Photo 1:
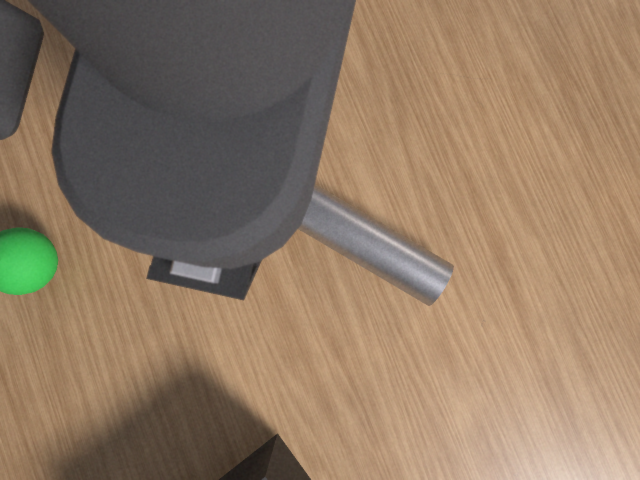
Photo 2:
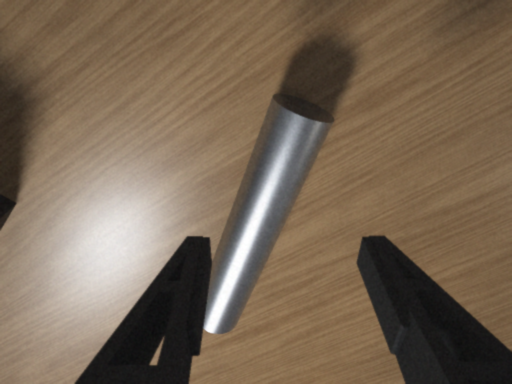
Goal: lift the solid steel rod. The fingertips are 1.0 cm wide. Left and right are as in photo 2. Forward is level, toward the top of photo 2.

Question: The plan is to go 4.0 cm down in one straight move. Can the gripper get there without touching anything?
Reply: Yes.
